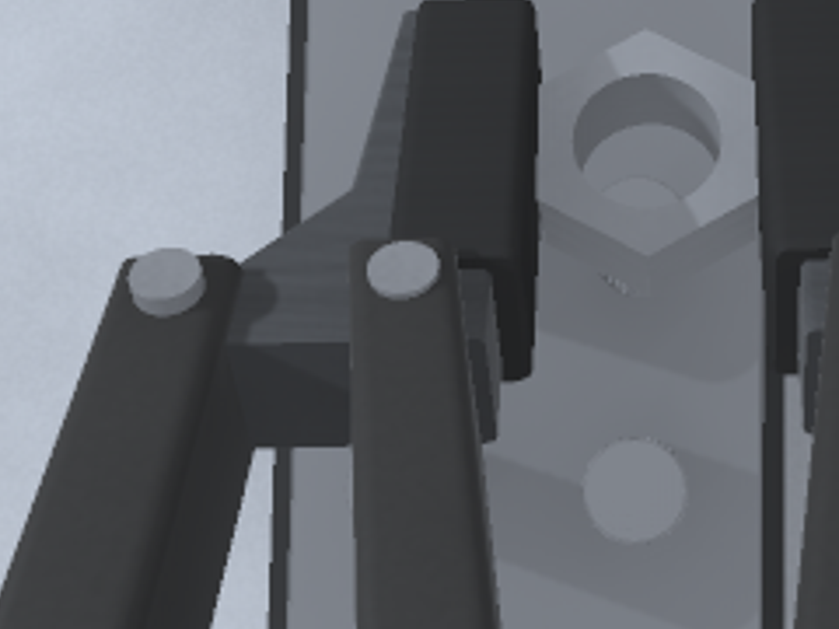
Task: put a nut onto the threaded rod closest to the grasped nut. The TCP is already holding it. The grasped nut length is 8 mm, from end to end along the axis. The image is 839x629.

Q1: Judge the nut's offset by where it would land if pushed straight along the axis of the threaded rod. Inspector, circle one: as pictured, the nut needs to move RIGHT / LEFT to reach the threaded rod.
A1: Left

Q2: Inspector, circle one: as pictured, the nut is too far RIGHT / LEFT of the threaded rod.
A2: Right

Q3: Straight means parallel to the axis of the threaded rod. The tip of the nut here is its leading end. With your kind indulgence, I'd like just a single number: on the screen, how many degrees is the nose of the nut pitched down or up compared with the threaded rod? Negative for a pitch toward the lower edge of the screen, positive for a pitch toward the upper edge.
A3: -18°

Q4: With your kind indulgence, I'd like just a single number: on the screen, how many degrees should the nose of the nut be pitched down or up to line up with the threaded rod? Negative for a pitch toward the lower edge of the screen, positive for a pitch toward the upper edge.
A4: +18°
